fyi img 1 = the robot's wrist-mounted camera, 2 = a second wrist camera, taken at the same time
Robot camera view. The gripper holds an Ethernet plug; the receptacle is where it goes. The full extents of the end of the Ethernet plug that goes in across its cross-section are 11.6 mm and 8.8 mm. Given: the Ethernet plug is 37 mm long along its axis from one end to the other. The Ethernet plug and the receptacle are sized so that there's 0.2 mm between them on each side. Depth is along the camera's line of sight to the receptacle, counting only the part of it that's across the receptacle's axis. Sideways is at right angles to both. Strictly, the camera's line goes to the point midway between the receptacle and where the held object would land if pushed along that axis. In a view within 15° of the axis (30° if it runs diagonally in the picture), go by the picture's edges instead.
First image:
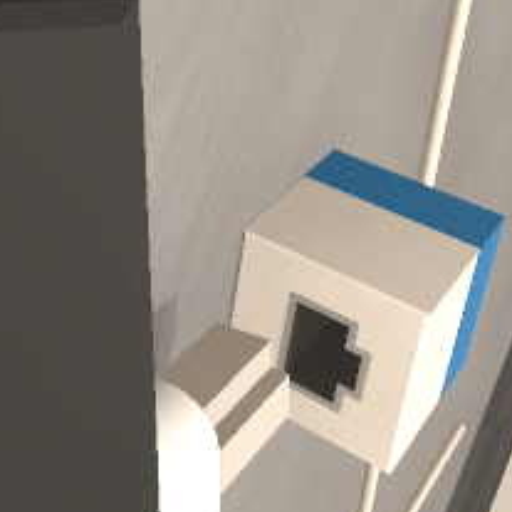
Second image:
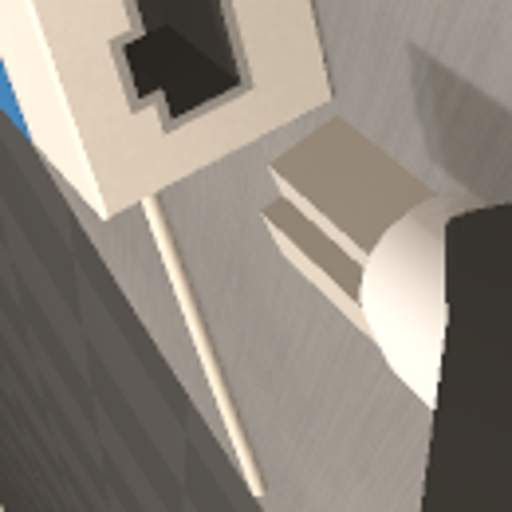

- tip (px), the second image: [325, 189]
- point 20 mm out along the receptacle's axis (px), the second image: [312, 141]
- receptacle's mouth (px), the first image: [315, 352]
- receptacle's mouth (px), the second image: [190, 43]
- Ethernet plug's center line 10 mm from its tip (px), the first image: [197, 425]
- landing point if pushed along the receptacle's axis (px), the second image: [223, 104]
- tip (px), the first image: [244, 376]
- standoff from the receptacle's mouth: 17.0 mm

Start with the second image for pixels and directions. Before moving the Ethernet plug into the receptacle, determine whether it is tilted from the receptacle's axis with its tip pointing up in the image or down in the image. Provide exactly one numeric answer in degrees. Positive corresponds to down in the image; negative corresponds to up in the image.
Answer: -1
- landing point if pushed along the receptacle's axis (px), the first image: [313, 301]

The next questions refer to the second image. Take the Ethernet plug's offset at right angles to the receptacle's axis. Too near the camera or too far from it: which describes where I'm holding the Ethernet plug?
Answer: Too far from it.

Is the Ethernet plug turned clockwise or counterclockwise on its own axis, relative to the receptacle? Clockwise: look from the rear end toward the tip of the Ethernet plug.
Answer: counterclockwise

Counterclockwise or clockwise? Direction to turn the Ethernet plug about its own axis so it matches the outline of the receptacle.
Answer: clockwise
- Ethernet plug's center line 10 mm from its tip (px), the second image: [397, 252]
